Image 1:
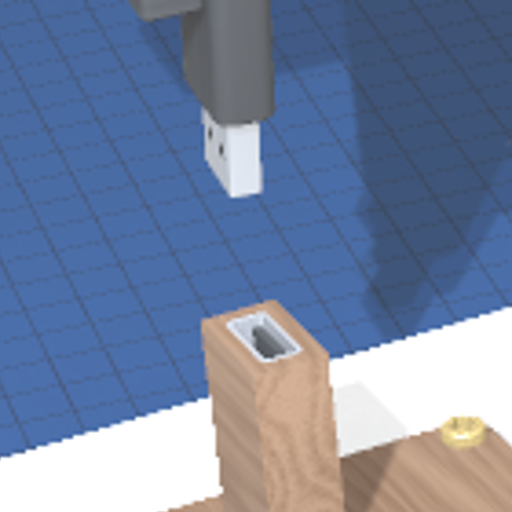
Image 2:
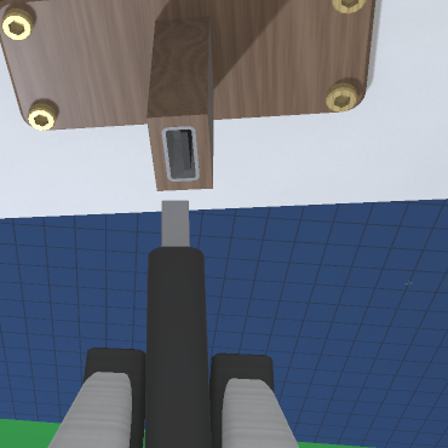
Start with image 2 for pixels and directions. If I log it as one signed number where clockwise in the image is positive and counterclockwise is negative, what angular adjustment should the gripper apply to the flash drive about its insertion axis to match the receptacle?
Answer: -6°
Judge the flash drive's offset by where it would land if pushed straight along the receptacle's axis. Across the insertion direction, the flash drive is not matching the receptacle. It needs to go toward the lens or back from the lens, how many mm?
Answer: Back from the lens, 4.6 mm.
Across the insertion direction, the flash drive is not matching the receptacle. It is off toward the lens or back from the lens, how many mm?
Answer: Toward the lens, 4.6 mm.
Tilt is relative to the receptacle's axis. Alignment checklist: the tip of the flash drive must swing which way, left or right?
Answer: right
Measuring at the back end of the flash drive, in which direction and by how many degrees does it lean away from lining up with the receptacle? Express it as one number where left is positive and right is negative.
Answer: -3°
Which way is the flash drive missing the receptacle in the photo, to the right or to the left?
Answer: It's missing it to the left.
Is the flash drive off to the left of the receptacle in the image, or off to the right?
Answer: It's off to the left.
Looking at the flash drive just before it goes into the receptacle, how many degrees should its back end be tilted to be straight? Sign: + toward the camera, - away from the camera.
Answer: +3°
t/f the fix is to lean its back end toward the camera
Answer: true
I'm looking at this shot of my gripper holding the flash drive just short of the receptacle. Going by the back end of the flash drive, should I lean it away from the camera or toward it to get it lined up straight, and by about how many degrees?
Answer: Toward the camera, 3°
